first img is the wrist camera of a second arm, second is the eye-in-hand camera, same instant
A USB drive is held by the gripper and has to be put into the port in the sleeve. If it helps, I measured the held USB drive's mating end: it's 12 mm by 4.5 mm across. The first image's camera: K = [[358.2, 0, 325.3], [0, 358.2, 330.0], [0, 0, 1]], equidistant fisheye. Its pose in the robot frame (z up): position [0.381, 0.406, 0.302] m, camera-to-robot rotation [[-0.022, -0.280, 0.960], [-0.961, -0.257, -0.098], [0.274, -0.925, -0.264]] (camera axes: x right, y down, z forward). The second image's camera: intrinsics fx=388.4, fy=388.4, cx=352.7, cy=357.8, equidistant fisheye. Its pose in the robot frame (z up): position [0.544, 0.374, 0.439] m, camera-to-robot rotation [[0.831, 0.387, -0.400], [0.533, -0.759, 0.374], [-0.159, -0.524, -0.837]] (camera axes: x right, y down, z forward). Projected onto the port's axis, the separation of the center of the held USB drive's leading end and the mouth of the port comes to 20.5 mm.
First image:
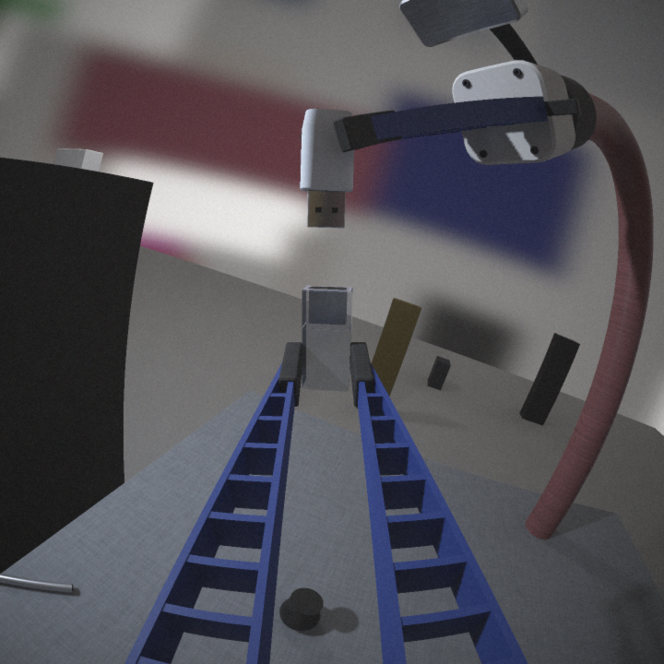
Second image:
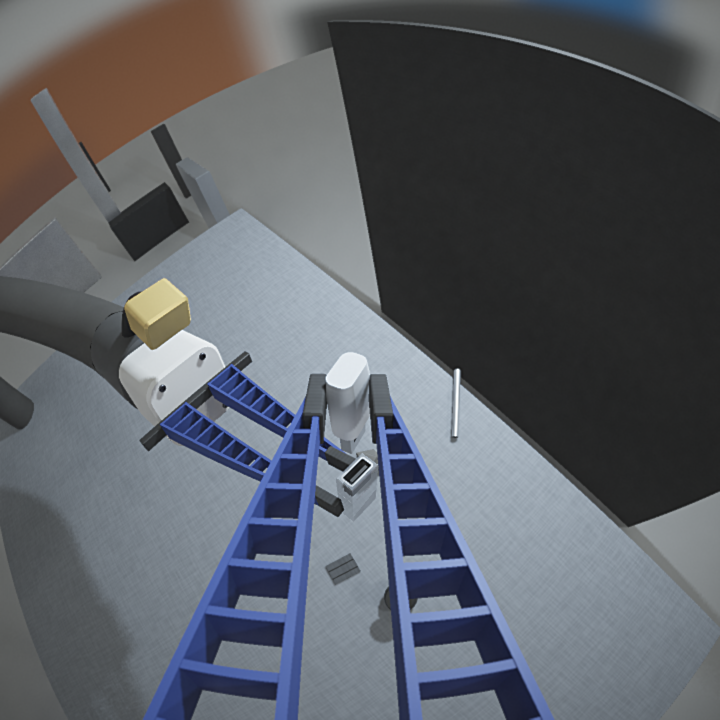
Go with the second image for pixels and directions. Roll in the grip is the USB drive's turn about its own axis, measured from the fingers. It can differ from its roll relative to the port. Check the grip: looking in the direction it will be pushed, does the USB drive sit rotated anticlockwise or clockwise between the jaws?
It sits rotated clockwise between the jaws.
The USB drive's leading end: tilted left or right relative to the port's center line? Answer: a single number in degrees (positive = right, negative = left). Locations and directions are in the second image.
+2
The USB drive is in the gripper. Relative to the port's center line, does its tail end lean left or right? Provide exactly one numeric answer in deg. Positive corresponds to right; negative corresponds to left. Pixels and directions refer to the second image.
-2
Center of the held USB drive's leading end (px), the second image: [353, 440]
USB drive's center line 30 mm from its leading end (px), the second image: [348, 388]
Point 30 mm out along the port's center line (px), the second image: [356, 431]
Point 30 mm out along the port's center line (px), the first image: [329, 199]
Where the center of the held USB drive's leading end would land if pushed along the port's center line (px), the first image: [324, 289]
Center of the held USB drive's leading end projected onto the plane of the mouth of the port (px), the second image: [354, 466]
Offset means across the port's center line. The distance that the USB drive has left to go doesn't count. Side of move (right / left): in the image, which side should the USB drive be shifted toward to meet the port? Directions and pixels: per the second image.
Right
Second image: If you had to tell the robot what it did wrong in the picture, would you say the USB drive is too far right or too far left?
I'd say it's too far left.
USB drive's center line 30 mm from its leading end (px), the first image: [328, 137]
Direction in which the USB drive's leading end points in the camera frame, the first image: [-0.03, 0.95, 0.32]
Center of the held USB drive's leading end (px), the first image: [325, 227]
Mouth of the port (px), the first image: [328, 288]
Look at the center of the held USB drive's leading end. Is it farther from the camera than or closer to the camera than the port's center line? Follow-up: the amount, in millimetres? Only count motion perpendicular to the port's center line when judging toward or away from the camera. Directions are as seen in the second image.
Farther, 2.5 mm
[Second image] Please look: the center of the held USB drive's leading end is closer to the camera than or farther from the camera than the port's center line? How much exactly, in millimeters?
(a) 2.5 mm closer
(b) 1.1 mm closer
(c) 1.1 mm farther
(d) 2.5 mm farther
d
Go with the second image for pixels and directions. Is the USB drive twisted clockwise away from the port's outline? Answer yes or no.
No
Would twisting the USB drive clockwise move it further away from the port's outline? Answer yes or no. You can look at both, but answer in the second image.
No
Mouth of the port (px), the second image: [357, 471]
